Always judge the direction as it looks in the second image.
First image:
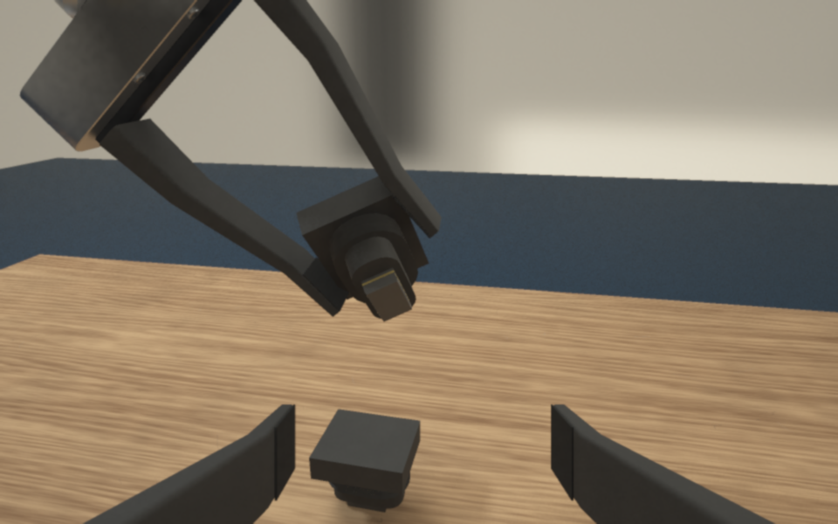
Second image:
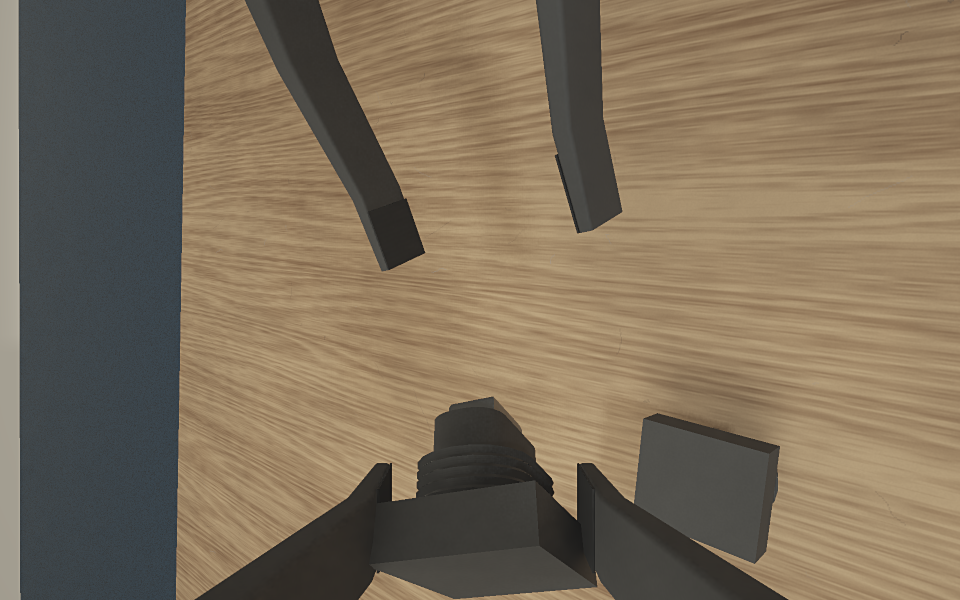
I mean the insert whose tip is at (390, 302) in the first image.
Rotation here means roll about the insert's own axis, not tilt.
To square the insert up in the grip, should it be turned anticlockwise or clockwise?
clockwise

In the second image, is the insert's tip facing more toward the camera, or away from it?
away

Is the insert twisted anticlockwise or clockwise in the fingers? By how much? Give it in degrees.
anticlockwise, 23 degrees
